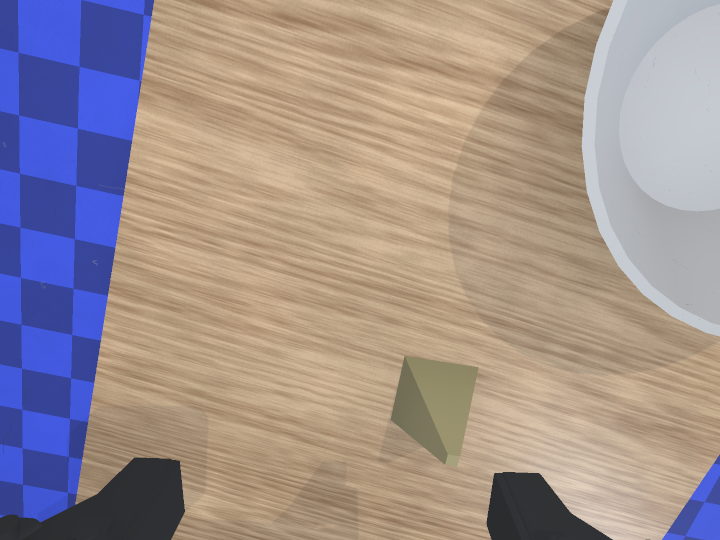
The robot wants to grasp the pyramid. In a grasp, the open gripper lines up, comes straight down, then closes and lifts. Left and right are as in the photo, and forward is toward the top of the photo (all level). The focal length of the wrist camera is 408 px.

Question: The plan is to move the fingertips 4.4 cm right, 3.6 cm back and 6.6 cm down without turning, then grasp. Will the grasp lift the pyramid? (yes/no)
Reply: yes

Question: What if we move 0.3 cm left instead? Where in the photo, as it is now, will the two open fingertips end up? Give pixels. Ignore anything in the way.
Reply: [169, 485] and [475, 497]
